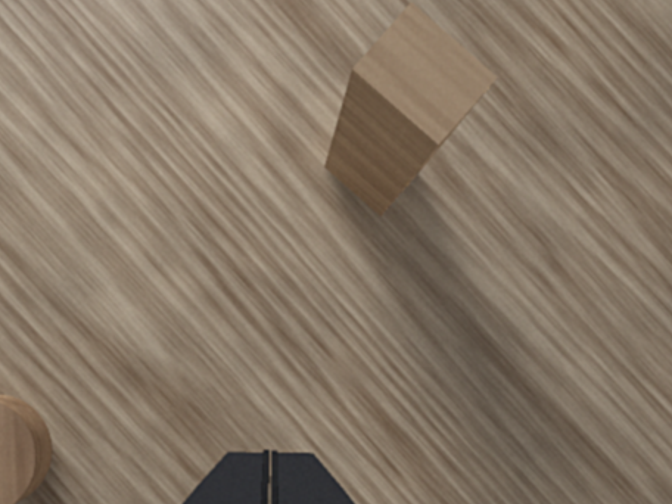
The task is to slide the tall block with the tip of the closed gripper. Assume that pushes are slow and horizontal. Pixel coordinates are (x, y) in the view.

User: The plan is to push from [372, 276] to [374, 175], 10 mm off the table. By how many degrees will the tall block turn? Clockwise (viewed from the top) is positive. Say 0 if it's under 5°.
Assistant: -18
